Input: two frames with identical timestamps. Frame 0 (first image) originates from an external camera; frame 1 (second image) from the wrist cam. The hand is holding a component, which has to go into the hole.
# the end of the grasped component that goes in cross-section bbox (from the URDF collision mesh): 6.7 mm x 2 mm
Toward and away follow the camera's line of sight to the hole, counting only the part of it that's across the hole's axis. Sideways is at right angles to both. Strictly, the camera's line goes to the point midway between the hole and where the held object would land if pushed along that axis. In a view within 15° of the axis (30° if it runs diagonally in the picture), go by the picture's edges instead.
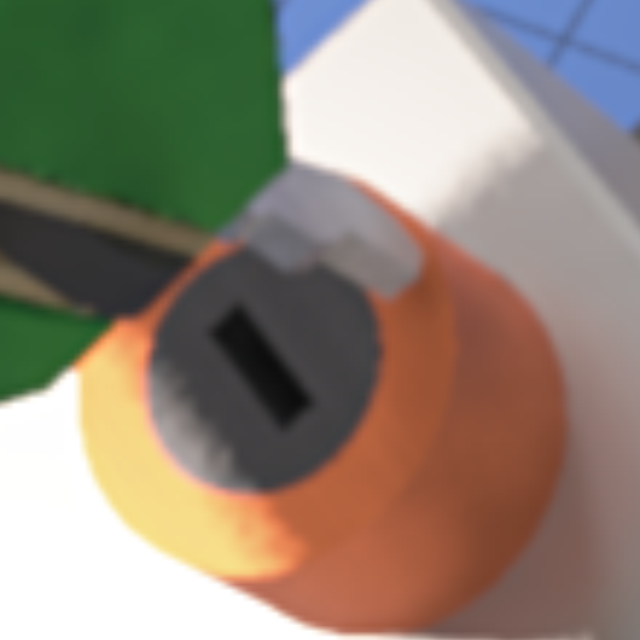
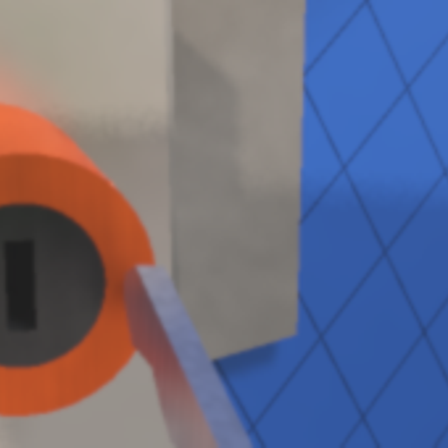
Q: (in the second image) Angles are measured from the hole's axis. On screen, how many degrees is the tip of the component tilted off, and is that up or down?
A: 8°, up
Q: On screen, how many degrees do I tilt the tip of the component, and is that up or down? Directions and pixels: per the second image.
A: 8°, down
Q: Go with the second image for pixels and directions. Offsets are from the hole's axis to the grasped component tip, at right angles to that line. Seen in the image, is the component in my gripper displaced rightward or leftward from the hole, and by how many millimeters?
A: Rightward, 8.5 mm
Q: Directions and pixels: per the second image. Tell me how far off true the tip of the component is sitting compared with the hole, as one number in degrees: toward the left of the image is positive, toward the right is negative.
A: -5°
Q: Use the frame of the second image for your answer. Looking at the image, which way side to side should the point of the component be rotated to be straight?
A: Left
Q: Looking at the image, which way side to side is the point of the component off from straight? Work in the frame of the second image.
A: Right
